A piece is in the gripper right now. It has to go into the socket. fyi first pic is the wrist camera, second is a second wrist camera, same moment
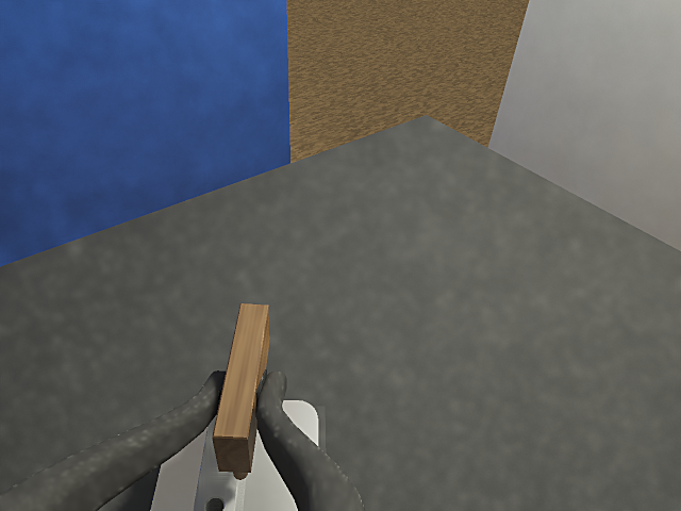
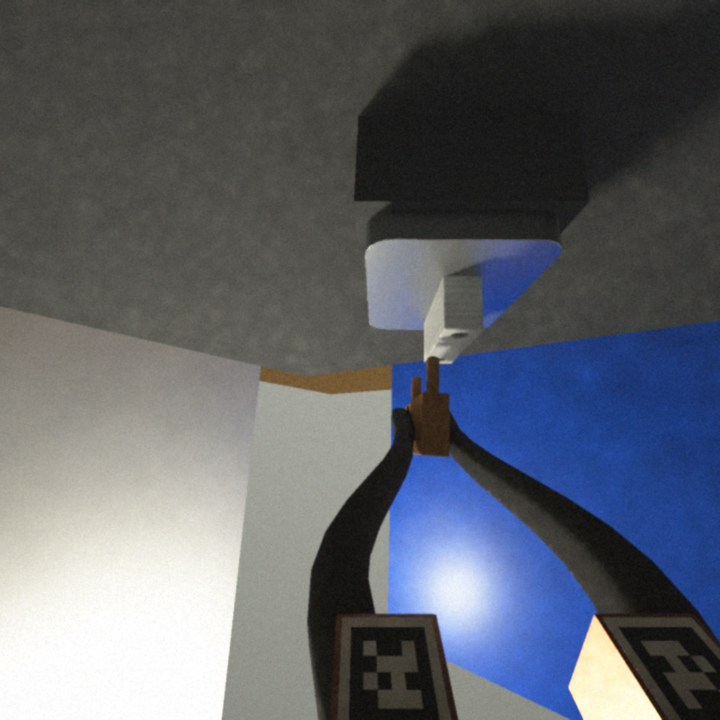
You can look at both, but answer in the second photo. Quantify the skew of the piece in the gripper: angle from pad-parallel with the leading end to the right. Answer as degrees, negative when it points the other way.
4.3
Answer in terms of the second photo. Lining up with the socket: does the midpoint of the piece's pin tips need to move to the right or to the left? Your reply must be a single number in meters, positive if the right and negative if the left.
0.010
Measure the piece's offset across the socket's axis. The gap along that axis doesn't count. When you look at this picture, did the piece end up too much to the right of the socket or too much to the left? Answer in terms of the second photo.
left
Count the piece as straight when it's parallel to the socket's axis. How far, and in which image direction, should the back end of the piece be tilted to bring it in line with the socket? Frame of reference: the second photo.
1.7° to the right
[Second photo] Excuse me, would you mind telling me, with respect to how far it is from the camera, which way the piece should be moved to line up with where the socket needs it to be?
Nearer the camera
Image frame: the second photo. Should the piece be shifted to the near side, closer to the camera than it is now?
Yes
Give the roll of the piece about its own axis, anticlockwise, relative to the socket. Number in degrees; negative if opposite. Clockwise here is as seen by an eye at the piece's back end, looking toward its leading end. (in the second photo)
-2.8
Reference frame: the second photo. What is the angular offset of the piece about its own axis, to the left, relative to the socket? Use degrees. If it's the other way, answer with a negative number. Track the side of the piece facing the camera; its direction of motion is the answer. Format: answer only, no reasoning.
-2.8
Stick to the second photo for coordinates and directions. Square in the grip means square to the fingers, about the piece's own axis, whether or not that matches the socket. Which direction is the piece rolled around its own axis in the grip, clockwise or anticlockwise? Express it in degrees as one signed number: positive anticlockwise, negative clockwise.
0.0
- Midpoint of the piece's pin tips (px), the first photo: (249, 422)
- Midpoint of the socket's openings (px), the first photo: (222, 452)
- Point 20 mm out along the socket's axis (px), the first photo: (215, 423)
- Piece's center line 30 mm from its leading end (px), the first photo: (244, 374)
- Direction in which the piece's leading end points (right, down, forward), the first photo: [-0.08, 0.72, 0.69]
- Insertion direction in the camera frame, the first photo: [-0.05, 0.73, 0.68]
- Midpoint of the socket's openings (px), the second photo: (448, 349)
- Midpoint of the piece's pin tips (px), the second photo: (424, 368)
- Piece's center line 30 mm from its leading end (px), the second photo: (422, 438)
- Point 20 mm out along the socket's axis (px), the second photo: (449, 397)
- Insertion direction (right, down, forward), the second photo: [0.04, -0.97, 0.23]
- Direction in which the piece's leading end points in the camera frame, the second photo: [0.07, -0.97, 0.25]
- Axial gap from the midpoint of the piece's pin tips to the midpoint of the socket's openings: 0.007 m
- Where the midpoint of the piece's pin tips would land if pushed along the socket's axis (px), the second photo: (423, 353)
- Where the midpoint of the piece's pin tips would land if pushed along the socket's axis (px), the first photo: (250, 431)
